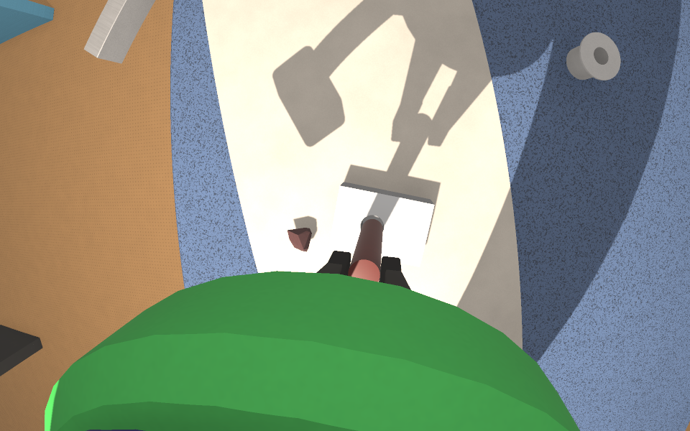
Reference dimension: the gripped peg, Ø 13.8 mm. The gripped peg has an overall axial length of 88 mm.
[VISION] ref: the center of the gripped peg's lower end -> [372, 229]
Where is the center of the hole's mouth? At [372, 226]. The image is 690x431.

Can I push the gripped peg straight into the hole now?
Yes. It's lined up and straight, so guide it straight in.
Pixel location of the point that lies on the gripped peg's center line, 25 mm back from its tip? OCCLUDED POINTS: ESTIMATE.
[370, 238]
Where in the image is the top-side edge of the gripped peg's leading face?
[372, 218]
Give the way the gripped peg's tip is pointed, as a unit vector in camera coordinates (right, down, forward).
[0.11, -0.19, 0.98]
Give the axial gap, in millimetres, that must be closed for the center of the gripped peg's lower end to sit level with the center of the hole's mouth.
Unclear from nearly end-on: about 1 to 28 mm. A look from the side would help.
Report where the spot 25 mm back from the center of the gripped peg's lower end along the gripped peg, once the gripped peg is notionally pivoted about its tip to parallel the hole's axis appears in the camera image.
[370, 238]
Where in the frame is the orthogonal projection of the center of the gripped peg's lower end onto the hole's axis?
[371, 229]
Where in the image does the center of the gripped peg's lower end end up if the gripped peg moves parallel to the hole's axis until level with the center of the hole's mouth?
[372, 226]
